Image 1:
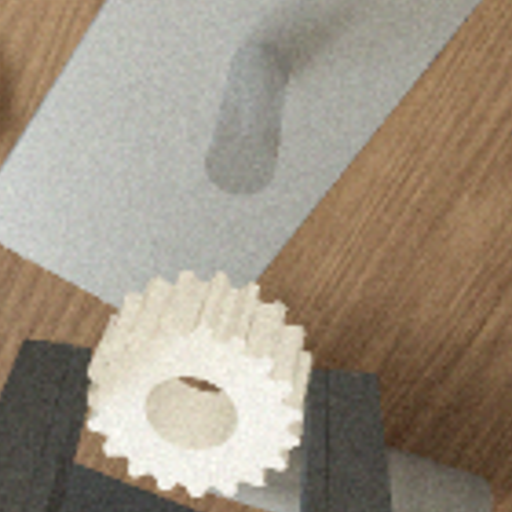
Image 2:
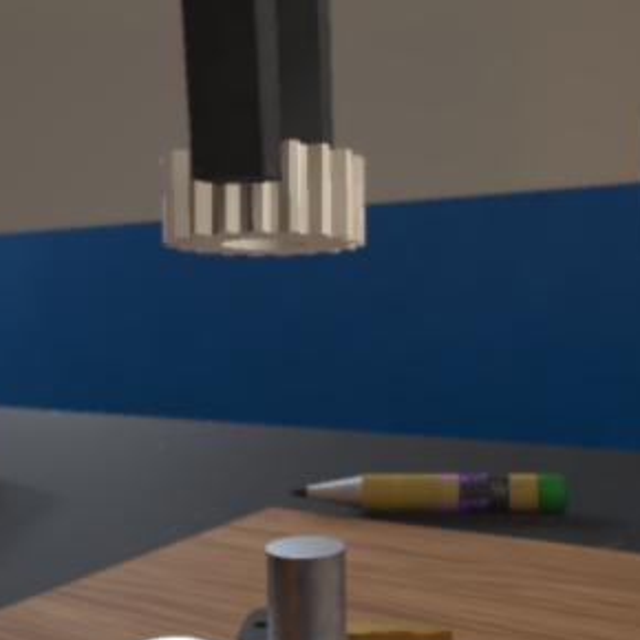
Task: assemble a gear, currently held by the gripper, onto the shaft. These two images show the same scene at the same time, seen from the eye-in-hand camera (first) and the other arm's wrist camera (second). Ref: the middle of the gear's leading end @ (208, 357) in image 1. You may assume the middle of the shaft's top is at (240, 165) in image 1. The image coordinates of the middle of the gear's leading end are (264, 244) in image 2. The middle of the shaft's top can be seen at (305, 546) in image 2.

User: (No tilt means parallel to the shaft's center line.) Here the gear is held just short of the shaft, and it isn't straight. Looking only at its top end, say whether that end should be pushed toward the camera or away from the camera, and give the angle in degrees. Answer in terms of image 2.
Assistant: Toward the camera, 4.0°

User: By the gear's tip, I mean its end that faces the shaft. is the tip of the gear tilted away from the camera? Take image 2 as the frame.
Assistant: no
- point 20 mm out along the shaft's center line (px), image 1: (227, 229)
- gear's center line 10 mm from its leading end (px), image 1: (194, 404)
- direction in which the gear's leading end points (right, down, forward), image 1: [0.13, -0.48, 0.87]
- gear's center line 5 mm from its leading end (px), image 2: (264, 210)
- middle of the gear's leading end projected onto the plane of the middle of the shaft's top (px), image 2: (274, 546)
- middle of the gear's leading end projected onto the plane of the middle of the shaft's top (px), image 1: (240, 189)
